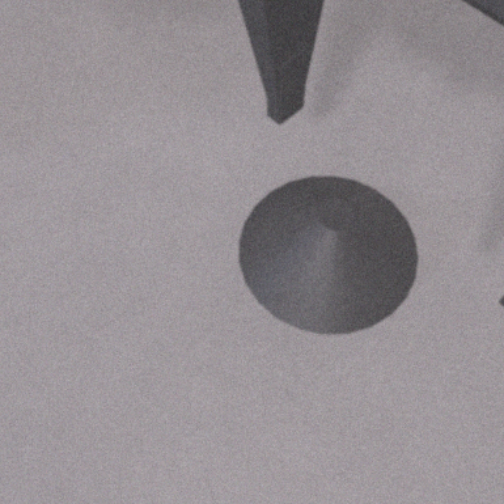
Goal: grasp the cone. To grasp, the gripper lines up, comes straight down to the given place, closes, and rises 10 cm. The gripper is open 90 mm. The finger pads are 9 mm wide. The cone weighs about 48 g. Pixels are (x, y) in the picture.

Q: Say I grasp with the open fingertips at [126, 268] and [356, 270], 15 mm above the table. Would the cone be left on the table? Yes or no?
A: Yes
